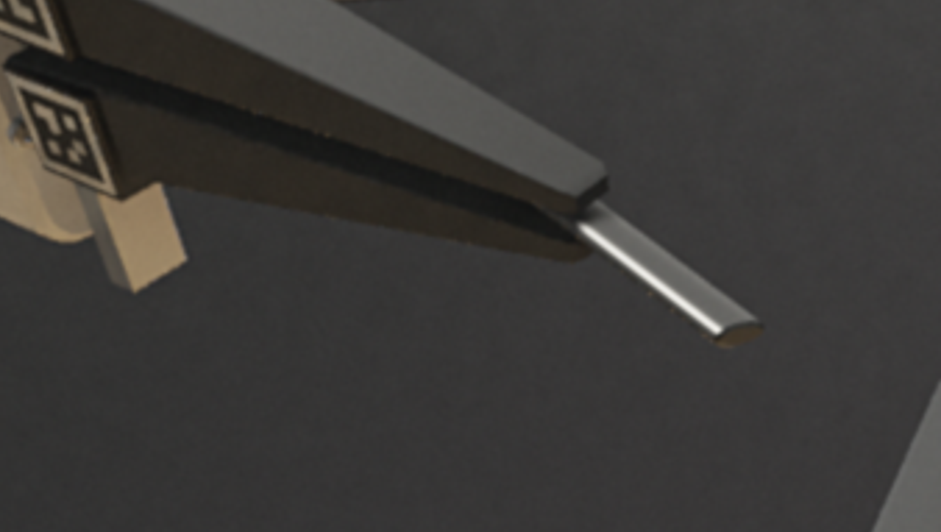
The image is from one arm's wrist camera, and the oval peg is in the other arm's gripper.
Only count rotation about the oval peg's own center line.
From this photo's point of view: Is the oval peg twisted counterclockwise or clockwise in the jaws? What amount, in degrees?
clockwise, 20°
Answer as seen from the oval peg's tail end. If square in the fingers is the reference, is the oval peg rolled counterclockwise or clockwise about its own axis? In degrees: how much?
counterclockwise, 20°
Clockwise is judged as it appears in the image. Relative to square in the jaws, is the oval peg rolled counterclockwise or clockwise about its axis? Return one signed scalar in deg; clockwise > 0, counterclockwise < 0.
20
